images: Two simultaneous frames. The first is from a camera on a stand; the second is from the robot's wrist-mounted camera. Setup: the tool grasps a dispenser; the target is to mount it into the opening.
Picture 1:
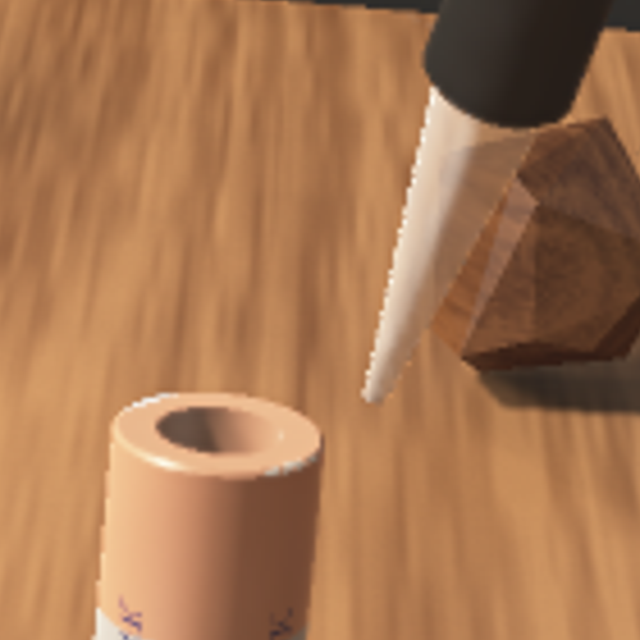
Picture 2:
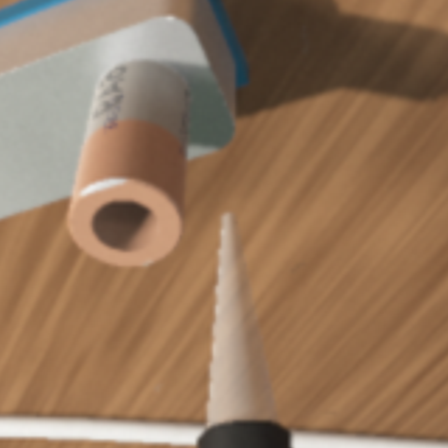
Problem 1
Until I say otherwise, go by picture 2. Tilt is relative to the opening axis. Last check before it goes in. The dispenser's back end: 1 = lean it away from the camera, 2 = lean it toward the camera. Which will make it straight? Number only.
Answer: 2
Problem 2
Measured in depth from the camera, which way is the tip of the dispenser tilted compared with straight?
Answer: Toward the camera
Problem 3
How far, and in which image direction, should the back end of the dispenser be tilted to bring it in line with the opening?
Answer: 5° to the left
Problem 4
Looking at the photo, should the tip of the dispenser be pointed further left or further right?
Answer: It should be pointed further right.
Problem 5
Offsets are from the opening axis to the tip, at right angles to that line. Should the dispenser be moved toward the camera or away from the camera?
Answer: away from the camera
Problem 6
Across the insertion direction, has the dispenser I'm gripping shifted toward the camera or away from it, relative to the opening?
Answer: It has shifted toward the camera.
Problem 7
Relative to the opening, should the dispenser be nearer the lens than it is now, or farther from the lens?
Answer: Farther
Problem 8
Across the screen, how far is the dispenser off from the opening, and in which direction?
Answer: 15.5 mm to the right
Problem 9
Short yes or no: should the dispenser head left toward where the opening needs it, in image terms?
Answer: Yes
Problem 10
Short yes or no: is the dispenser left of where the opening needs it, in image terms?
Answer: No
